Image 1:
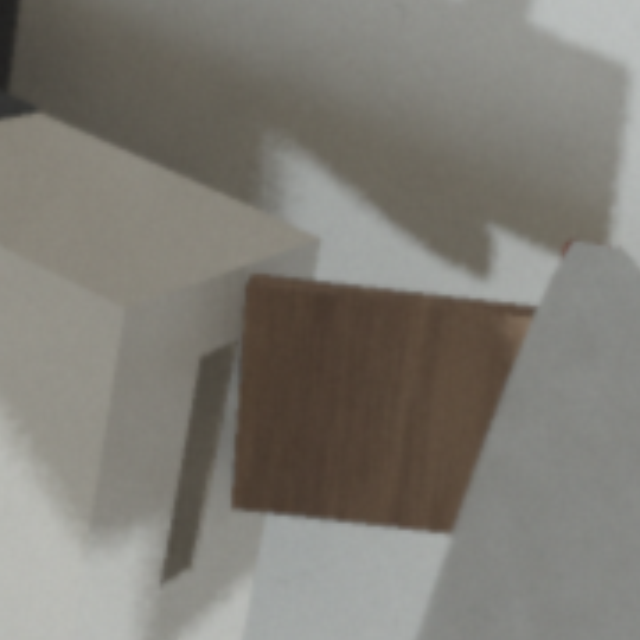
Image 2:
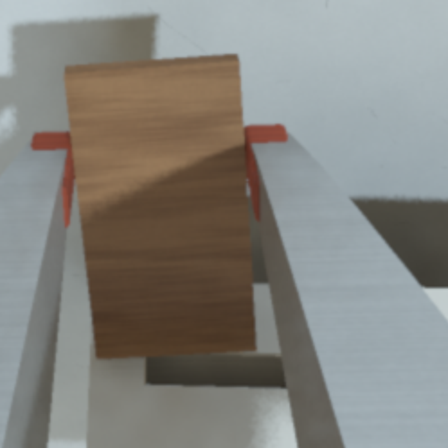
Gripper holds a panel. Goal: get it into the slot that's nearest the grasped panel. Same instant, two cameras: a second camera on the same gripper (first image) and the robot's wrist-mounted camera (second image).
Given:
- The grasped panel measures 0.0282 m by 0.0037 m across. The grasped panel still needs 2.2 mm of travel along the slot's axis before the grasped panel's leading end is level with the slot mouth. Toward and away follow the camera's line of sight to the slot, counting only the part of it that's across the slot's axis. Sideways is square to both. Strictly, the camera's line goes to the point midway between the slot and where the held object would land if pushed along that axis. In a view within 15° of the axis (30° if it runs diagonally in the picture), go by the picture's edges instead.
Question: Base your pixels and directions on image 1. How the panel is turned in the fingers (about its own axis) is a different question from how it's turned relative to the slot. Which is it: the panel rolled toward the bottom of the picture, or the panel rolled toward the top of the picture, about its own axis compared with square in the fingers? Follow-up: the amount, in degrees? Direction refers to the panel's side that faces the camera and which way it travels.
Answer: 0°

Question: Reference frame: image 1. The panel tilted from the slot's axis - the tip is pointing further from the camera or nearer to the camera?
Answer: nearer

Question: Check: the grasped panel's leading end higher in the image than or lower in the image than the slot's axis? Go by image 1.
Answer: higher

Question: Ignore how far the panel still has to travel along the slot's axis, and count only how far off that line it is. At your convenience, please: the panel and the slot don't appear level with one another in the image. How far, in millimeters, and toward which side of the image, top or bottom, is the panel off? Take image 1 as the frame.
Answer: Toward the top, 9.6 mm

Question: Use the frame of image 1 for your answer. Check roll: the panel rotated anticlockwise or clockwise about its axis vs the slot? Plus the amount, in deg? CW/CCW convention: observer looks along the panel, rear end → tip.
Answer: anticlockwise, 1°

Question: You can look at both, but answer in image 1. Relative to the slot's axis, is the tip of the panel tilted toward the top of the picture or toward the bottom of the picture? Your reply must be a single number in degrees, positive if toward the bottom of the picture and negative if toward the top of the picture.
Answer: 21

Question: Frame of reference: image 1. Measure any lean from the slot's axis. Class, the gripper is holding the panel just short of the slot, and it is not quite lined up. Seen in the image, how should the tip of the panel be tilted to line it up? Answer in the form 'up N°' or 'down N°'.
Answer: up 21°
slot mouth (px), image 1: [197, 467]
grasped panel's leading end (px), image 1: [240, 392]
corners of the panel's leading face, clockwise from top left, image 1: [251, 272], [236, 493], [230, 509], [245, 284]
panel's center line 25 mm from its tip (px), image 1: [457, 417]
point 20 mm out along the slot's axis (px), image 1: [336, 543]
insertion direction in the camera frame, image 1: [-0.84, -0.33, 0.42]
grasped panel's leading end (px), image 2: [176, 349]
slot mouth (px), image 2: [232, 369]
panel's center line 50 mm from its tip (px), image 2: [153, 90]
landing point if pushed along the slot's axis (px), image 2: [175, 354]
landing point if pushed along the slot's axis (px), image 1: [225, 384]
